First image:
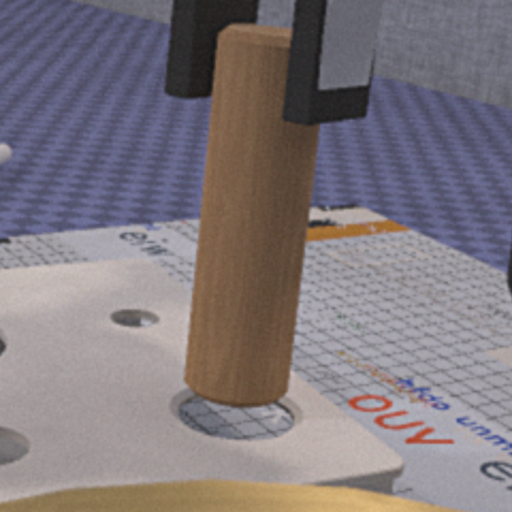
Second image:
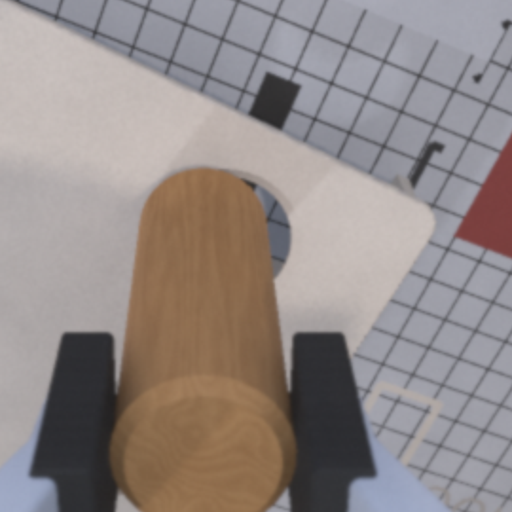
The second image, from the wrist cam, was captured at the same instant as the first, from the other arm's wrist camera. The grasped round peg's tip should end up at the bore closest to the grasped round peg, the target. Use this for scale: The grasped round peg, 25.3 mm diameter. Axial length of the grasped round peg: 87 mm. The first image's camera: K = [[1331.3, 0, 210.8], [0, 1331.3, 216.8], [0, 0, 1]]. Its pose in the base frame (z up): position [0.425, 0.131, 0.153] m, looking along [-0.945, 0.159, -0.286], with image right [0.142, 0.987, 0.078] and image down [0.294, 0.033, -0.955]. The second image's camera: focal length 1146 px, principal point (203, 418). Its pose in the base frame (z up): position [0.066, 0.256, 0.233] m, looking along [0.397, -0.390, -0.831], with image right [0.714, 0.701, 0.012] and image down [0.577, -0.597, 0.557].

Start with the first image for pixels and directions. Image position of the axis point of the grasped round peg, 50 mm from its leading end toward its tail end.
(257, 189)
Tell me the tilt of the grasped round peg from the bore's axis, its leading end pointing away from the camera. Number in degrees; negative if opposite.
-3
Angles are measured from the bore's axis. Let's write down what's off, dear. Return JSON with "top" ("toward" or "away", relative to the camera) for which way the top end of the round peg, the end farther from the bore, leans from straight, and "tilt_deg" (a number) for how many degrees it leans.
{"top": "away", "tilt_deg": 3}
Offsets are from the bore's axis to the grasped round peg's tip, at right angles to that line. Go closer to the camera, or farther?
Closer.
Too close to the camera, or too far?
Too far.
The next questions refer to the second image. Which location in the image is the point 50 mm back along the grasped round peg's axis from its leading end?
(203, 340)
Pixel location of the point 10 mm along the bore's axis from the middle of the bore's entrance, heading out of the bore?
(224, 265)
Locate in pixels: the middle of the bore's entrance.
(223, 243)
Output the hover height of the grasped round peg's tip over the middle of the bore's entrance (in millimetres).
2.1 mm
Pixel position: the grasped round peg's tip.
(203, 226)
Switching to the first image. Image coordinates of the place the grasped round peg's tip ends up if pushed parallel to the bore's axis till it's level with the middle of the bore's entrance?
(234, 398)
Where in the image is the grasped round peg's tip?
(235, 390)
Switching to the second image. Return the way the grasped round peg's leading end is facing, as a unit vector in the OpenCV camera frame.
[0.00, -0.51, 0.86]
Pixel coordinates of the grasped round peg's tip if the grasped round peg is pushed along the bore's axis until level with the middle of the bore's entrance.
(203, 222)
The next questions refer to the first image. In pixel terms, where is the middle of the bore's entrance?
(236, 410)
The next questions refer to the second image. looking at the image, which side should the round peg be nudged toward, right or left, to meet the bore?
right
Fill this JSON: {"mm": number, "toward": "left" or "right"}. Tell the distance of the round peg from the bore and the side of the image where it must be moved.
{"mm": 3.9, "toward": "right"}
